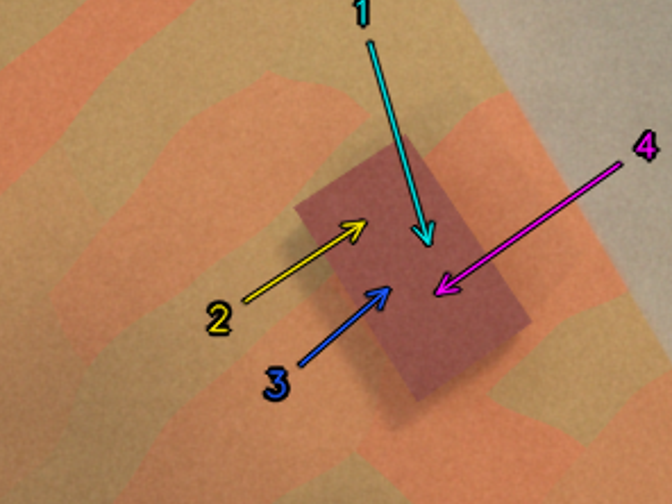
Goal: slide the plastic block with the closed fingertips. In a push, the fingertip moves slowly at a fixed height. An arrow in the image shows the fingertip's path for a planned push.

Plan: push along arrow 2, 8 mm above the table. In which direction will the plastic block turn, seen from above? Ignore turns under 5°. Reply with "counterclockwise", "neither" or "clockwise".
clockwise
